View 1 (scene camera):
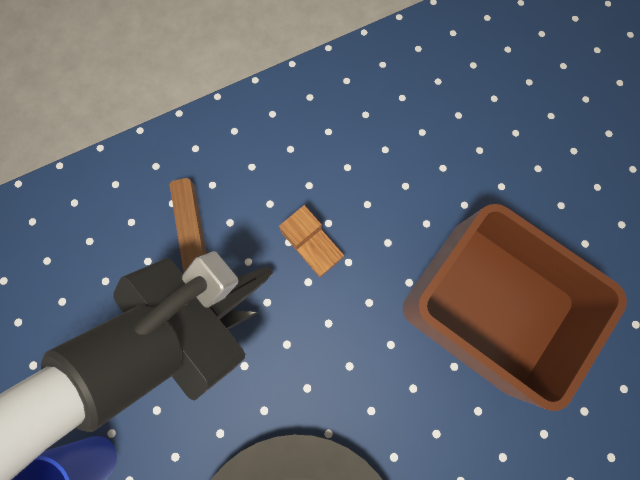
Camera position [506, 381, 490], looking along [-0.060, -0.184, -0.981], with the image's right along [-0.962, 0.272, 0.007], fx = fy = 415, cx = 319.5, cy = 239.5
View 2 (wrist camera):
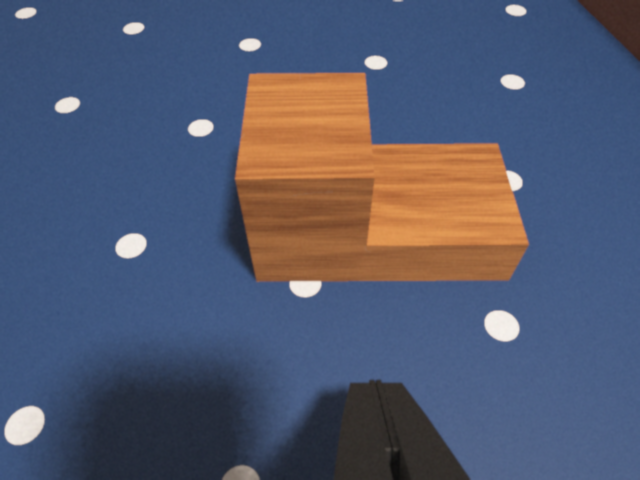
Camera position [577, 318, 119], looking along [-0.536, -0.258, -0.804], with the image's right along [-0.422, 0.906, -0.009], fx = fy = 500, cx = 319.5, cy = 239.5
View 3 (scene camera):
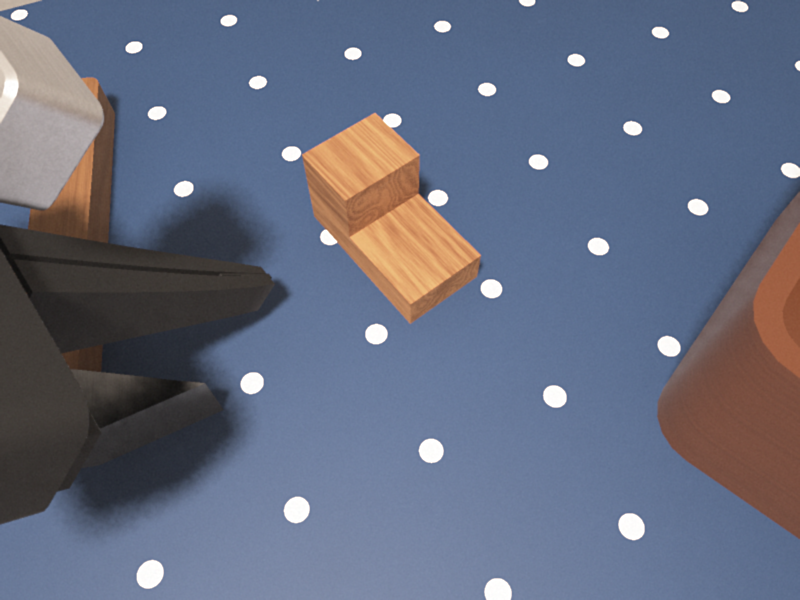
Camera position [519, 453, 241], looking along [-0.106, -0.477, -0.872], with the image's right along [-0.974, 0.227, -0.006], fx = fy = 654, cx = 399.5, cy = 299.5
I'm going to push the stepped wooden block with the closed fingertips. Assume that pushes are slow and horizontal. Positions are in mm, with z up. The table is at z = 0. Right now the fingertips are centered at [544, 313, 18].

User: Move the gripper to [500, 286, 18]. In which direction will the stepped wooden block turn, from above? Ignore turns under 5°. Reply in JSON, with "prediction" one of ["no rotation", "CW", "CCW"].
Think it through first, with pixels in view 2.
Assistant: The push goes from [374, 412] to [337, 213].
In view 2, it goes mostly up.
The center of mass is at [354, 192]. Projected to the push's height, it's at [355, 188].
The push's line passes left of the center of mass.
Pushing up, left of the center of mass, turns it clockwise.
Answer: {"prediction": "CW"}
